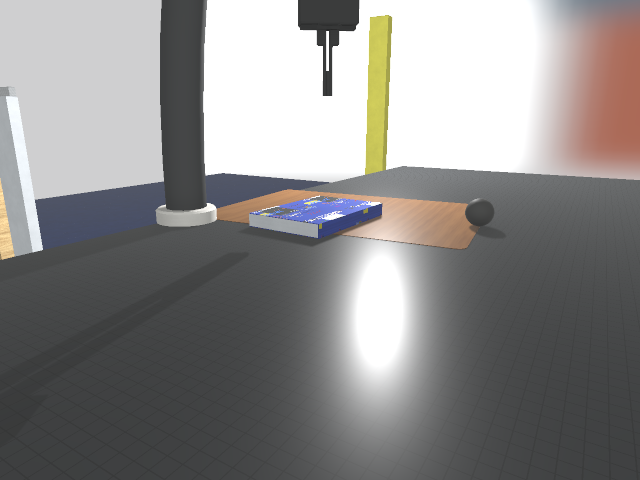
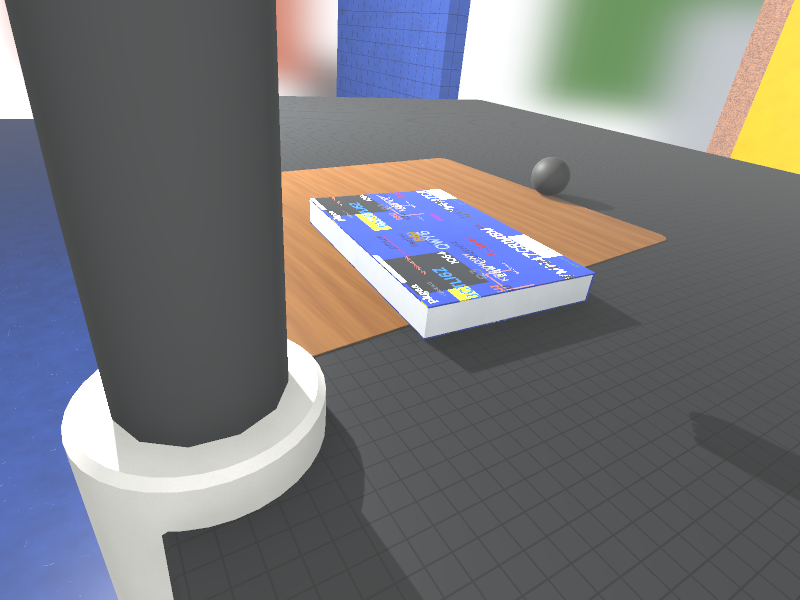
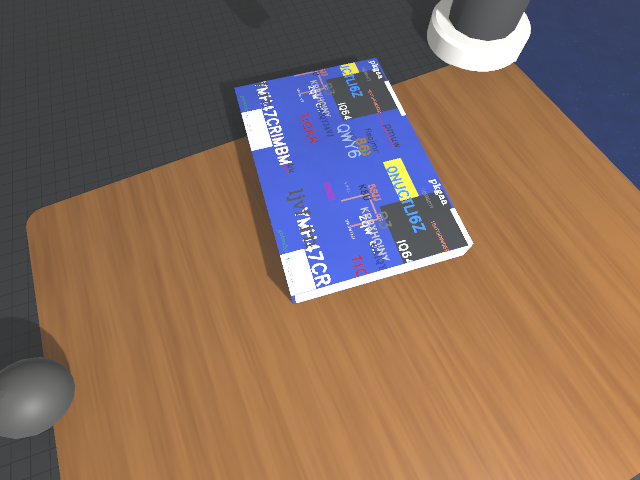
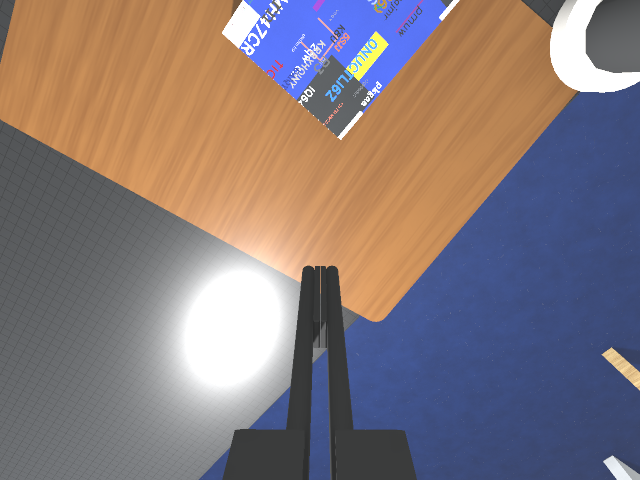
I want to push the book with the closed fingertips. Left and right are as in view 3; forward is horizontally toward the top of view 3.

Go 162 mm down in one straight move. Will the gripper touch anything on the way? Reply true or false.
false
